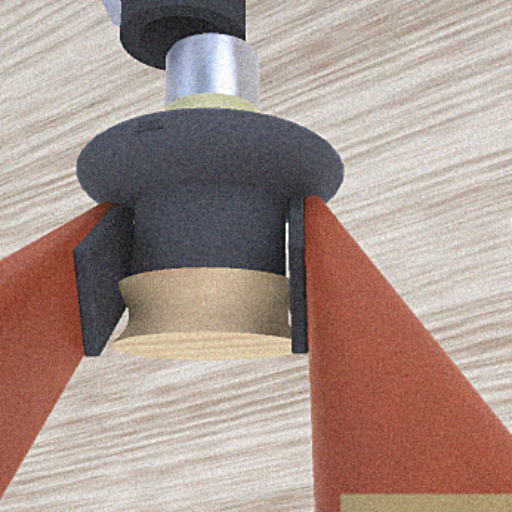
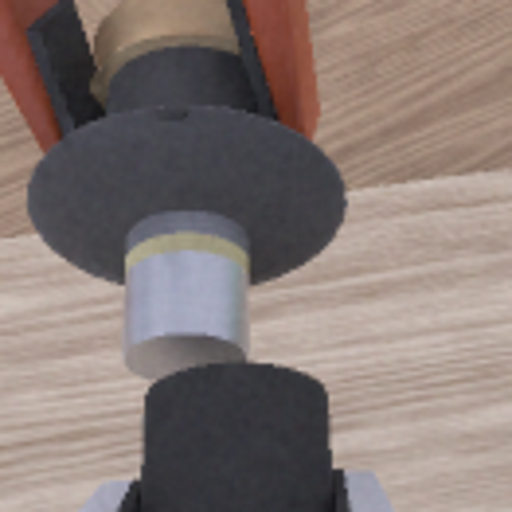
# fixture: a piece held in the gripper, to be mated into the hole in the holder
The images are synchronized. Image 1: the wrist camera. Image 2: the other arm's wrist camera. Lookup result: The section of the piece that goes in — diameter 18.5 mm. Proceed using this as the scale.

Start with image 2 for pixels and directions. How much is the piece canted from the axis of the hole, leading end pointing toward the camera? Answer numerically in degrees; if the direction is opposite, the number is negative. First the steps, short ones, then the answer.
Leading end at (185, 360)
50 mm back along its center line: (190, 84)
If it were straight, that would be at (190, 84)
The difference has a component of 0.0 px toward the camera
At about 3.64 px/mm, that's 0.0 / 3.64 = 0.0 mm
Its back end leans asin(0.0 / 50) = 0° that way
So: 0
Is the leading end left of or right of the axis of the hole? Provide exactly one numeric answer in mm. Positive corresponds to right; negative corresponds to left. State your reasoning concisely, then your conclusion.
Leading end at (185, 360), hole at (236, 400)
Gap along the axis ≈ 5.9 mm
Pushed straight in, it lands at (184, 399)
Its miss has a component of 51.8 px left
Scale that way ≈ 7.11 px/mm
Offset = 51.8 / 7.11 = 7.3 mm
So: -7.3
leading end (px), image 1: (212, 57)
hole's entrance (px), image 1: (183, 41)
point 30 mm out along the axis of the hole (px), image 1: (179, 177)
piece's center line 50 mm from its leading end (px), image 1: (209, 307)
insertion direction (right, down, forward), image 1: [0.00, -0.94, 0.34]
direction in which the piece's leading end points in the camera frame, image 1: [0.00, -0.94, 0.34]
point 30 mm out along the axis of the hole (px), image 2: (235, 218)
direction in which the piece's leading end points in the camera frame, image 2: [0.03, 0.82, -0.58]
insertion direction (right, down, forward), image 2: [0.03, 0.82, -0.58]
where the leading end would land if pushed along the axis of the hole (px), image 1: (213, 31)
